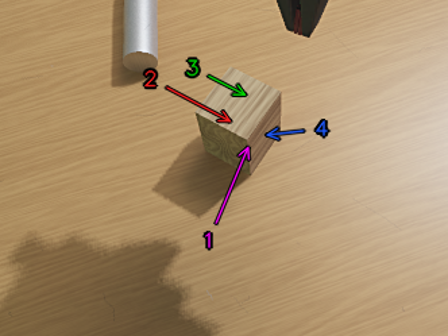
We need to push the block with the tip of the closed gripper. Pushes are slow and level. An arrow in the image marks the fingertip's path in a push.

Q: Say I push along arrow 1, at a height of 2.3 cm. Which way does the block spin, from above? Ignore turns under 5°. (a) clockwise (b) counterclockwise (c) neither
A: b
